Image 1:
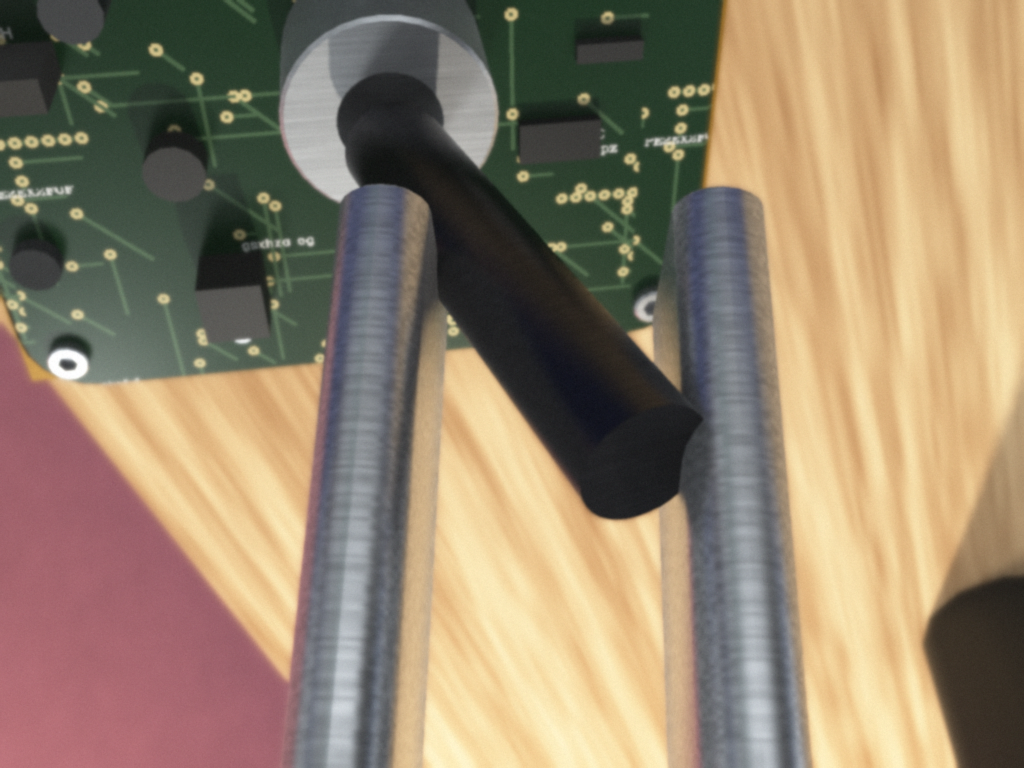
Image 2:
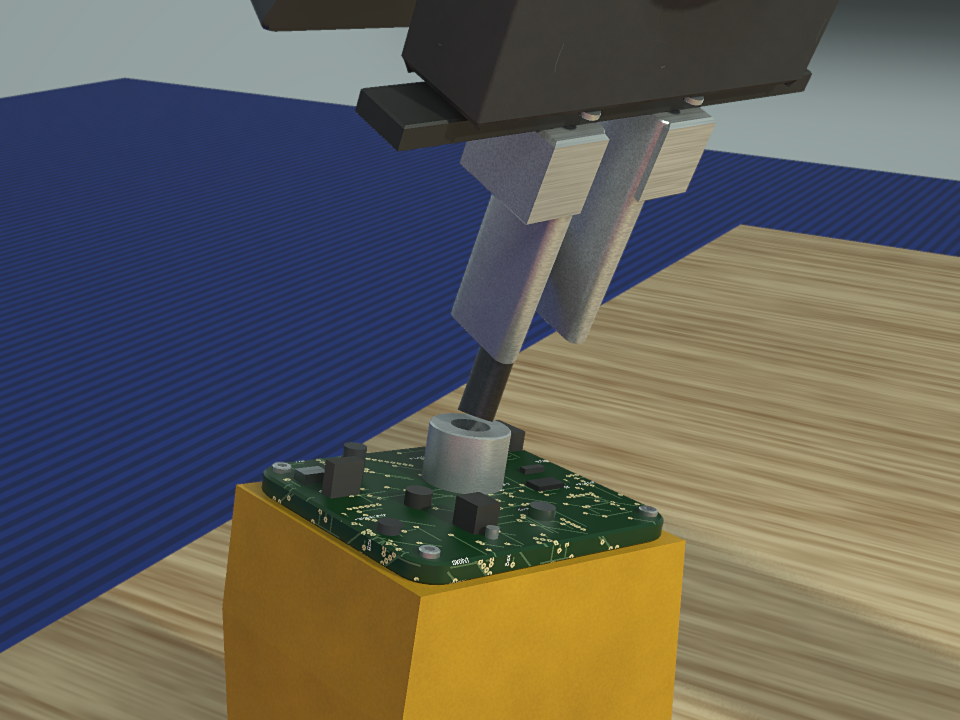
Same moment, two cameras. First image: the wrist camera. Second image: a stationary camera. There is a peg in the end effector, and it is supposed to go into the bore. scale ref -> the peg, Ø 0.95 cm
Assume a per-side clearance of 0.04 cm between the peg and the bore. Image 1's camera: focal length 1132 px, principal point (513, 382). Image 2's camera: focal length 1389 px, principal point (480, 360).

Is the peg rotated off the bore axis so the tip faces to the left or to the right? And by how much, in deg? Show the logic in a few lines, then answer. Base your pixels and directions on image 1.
Tip at (393, 148)
30 mm back along its center line: (527, 316)
If it were straight, that would be at (417, 345)
The difference has a component of 113.1 px to the right
At about 13.26 px/mm, that's 113.1 / 13.26 = 8.5 mm
Its tail end leans asin(8.5 / 30) = 16° that way, so its tip points to the left
=> 16 degrees left
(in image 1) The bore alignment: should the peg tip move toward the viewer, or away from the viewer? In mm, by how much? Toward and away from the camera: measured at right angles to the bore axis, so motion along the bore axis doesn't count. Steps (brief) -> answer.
Image 1: tip at (393, 148), bore at (390, 122)
Image 2: tip at (475, 415), bore at (470, 425)
Let g be the gap along the axis, d the offset away from image 1's camera, and s the offset to the right in image 1
s ≈ 0.0 mm
In image 1 it looks 2.4 mm out along the axis: 0.46 g + 0.89 d = 2.4
In image 2 it looks 2.5 mm out along the axis: 0.96 g - 0.19 d + 0.19 s = 2.5
Solving: g = 2.8 mm, d = 1.2 mm
=> 1.2 mm toward
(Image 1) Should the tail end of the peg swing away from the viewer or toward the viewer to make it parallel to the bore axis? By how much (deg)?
1 degree away
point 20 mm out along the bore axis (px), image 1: (404, 237)
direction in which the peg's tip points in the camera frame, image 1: [-0.41, -0.57, 0.71]
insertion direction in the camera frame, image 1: [-0.14, -0.65, 0.75]
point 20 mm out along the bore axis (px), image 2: (482, 349)
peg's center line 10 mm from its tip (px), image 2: (488, 378)
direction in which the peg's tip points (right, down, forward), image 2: [-0.33, 0.94, 0.01]
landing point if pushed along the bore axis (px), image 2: (473, 426)
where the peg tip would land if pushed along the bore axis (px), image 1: (391, 133)
